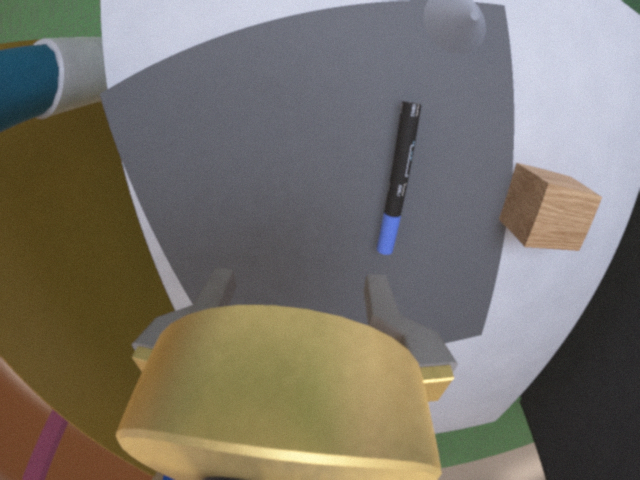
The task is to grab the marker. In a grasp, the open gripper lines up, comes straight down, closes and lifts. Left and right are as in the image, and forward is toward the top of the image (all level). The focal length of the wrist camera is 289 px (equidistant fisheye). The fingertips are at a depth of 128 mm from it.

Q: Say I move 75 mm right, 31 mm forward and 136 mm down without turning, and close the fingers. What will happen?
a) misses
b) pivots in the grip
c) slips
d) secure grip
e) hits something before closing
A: d

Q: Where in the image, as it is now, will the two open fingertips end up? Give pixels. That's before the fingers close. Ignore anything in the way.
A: [368, 142] and [435, 148]

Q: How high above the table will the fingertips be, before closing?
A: 6 mm

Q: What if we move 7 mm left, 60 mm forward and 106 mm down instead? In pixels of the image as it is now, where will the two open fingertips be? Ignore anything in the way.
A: [258, 112] and [343, 113]

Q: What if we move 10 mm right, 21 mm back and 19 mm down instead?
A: [268, 287] and [376, 291]

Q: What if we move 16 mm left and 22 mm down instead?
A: [218, 251] and [329, 255]

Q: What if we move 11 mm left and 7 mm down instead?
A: [217, 269] and [339, 274]
